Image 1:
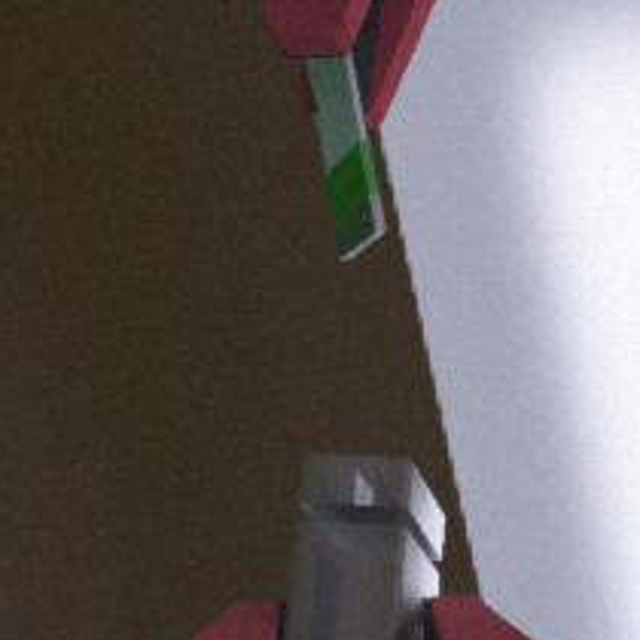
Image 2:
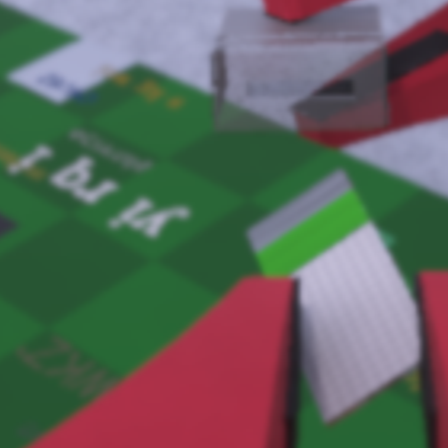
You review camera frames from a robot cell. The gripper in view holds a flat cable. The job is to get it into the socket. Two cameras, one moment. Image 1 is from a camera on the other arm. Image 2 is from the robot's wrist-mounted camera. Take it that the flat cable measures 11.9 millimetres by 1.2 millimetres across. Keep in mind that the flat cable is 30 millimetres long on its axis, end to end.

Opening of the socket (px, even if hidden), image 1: (378, 485)
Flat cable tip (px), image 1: (362, 246)
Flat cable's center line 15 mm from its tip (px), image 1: (338, 115)
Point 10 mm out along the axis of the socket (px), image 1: (388, 393)
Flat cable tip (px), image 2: (296, 203)
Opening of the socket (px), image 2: (299, 90)
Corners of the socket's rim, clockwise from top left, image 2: (247, 83), (351, 80), (352, 96), (248, 99)
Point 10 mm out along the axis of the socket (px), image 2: (297, 114)
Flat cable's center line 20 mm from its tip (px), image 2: (350, 318)
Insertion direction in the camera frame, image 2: [-0.01, -0.24, 0.97]
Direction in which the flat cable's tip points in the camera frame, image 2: [-0.28, -0.44, 0.85]
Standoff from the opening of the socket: 2.7 cm
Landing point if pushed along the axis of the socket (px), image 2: (302, 125)
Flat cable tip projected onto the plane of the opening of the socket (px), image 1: (335, 483)
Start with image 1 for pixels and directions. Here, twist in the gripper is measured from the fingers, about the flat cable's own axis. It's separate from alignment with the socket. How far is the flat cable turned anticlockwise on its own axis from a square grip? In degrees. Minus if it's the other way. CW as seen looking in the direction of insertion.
29
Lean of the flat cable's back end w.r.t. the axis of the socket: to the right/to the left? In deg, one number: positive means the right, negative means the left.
-17
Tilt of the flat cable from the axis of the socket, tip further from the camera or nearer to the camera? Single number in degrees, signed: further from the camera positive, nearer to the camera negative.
13
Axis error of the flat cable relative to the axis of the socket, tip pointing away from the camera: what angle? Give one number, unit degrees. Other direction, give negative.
13
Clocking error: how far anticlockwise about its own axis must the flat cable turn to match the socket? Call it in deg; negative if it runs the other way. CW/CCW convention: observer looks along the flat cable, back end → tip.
-31
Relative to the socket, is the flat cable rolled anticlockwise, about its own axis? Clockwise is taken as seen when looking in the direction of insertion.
Yes
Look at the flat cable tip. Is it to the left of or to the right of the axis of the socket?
Left
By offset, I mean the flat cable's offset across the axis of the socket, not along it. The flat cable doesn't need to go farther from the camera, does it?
No, it doesn't.
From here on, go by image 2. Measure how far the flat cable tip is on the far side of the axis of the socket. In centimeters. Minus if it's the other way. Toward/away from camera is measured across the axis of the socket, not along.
0.5
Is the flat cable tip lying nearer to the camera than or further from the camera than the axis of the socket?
Further
